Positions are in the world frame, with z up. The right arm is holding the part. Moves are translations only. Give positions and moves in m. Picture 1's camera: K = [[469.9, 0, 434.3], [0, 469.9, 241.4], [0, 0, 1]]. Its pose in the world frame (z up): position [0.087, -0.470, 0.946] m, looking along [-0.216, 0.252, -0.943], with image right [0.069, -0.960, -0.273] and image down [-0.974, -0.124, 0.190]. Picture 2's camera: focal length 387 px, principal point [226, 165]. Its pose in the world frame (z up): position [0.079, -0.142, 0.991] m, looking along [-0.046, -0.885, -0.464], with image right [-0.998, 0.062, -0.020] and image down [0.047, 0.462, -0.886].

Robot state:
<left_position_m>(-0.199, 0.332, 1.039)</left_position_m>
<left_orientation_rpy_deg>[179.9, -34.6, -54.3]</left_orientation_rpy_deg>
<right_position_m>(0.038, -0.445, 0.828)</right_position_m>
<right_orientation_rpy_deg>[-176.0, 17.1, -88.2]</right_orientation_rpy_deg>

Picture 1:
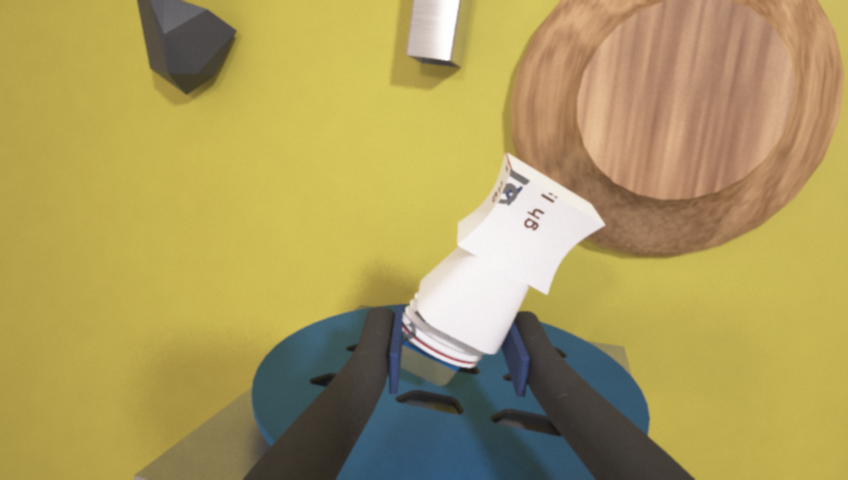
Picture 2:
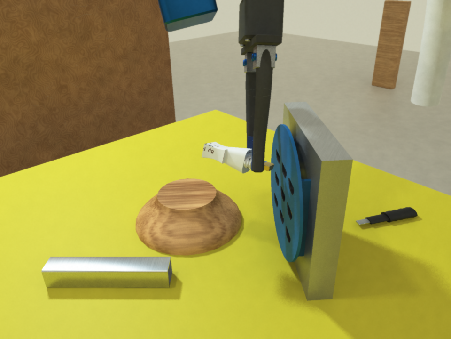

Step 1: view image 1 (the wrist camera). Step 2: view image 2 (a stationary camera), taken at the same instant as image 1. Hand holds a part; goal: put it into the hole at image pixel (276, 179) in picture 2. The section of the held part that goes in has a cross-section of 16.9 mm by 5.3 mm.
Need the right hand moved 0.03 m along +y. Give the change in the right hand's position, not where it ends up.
(0.000, 0.030, 0.000)
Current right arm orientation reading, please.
[-176.0, 17.1, -88.2]
